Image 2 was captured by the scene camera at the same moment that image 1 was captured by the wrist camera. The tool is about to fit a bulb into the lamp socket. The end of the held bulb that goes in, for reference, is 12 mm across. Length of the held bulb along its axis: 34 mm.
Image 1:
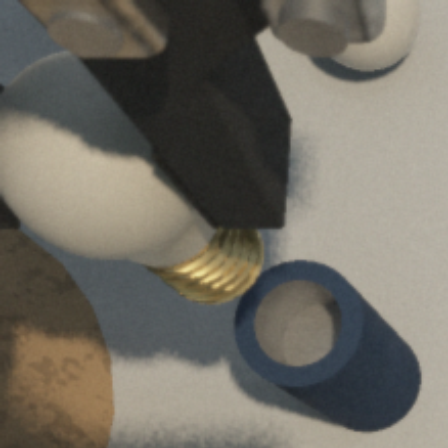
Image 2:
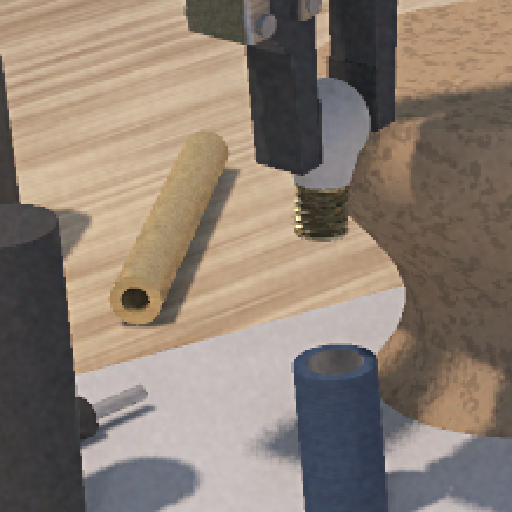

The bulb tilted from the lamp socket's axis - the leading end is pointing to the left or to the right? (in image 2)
Left
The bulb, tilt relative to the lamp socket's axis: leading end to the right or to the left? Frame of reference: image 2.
Left
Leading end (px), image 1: [216, 258]
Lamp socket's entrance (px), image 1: [298, 322]
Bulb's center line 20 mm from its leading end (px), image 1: [127, 178]
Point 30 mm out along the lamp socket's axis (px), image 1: [214, 254]
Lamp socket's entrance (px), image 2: [334, 361]
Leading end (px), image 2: [320, 231]
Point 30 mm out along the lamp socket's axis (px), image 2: [324, 234]
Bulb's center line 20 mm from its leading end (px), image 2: [322, 143]
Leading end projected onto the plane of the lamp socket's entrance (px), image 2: [330, 362]
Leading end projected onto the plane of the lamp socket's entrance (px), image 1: [302, 327]
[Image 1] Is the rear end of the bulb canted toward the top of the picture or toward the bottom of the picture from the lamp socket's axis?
Up
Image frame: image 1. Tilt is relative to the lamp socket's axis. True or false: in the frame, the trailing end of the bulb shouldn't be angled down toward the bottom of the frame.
False
